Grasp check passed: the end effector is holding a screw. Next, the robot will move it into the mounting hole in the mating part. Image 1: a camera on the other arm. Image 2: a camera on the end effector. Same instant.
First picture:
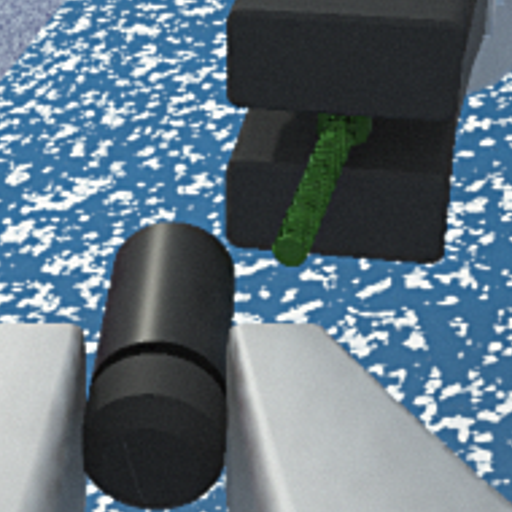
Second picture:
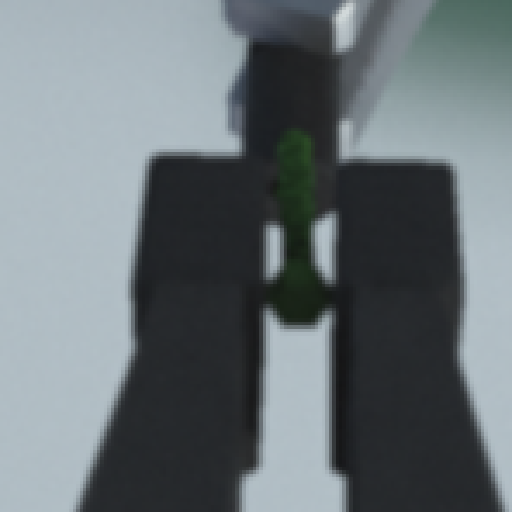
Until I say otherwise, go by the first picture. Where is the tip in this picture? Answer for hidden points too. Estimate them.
[289, 252]
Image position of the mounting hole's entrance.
[174, 273]
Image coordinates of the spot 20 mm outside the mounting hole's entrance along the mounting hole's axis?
[189, 157]
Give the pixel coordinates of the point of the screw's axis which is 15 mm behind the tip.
[326, 164]
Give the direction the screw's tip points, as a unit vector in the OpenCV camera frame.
[-0.28, 0.54, -0.79]
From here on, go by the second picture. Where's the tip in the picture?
[295, 143]
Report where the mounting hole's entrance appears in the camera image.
[289, 195]
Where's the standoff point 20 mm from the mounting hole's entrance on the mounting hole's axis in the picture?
[284, 354]
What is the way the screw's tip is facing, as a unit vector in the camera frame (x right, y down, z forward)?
[-0.09, -0.56, 0.83]
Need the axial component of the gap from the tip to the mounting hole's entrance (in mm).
2.8
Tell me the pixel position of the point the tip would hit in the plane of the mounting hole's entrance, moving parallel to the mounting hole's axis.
[295, 123]
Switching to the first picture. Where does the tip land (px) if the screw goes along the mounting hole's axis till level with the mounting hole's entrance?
[289, 270]
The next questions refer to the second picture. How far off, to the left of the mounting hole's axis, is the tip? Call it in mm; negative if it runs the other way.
-0.4
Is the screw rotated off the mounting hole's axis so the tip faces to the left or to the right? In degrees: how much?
2° left
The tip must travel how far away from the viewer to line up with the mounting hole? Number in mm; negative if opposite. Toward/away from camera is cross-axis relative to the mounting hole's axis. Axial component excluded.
9.1
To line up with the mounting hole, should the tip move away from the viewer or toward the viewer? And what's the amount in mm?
9.1 mm away
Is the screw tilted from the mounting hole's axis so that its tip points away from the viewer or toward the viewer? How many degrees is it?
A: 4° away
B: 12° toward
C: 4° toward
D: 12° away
D
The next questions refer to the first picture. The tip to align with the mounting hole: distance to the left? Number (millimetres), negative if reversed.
9.0
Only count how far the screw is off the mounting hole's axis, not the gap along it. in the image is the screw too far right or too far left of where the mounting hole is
too far right
